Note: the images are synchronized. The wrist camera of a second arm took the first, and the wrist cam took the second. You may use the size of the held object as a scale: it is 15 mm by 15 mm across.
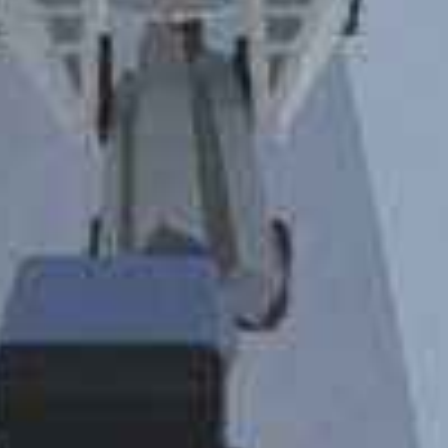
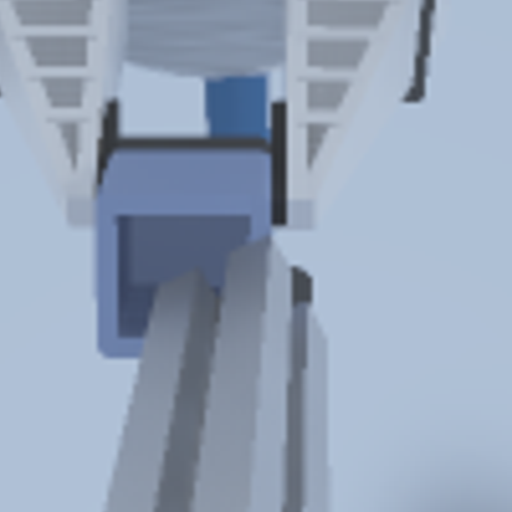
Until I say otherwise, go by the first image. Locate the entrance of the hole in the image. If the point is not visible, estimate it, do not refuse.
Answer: (118, 348)

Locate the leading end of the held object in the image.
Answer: (187, 310)

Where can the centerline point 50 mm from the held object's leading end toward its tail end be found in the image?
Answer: (177, 155)

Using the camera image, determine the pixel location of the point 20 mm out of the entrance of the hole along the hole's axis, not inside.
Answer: (125, 277)

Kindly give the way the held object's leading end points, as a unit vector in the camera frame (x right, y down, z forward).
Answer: [0.01, 0.54, -0.84]

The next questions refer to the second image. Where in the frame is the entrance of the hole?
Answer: (182, 277)

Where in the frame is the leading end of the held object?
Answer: (243, 312)

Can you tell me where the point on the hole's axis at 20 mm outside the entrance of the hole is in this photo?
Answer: (174, 336)

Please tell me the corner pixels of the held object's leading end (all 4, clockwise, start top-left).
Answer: (158, 286), (271, 233), (327, 338), (216, 388)

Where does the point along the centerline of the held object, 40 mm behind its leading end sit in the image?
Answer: (226, 465)

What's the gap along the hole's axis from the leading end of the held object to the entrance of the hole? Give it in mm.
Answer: 2.3 mm

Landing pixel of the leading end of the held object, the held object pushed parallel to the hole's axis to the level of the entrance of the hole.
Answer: (243, 306)

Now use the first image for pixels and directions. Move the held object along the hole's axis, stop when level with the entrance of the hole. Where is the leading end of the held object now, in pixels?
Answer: (187, 318)

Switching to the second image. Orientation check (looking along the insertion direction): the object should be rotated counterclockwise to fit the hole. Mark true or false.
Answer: False

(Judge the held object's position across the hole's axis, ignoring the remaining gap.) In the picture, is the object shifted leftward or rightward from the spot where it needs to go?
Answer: It's shifted rightward.

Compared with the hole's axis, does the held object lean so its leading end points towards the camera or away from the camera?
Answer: Towards

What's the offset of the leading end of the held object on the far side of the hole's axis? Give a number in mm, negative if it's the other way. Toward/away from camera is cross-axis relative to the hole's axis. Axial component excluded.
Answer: +2.9

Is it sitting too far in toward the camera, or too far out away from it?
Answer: Too far out away from it

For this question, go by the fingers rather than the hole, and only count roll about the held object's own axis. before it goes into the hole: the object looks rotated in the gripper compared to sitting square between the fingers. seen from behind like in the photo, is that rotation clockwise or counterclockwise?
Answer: counterclockwise

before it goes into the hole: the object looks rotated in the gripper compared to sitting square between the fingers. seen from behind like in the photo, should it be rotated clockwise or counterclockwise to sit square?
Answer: clockwise
